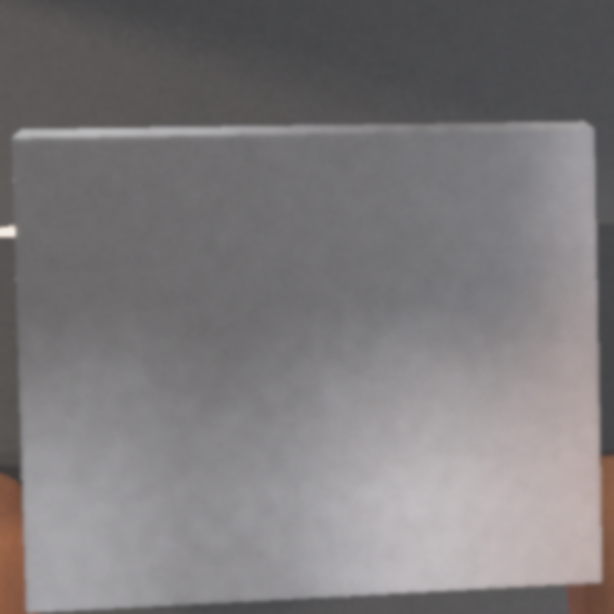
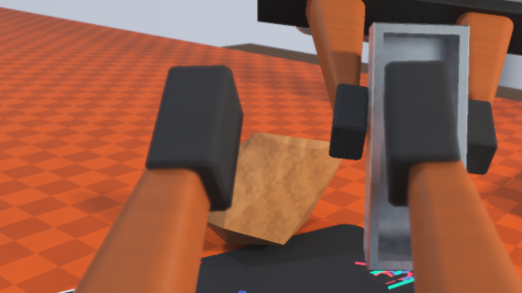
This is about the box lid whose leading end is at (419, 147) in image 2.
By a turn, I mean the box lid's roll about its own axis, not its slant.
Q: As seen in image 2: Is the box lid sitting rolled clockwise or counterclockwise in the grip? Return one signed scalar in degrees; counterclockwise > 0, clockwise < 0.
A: 6
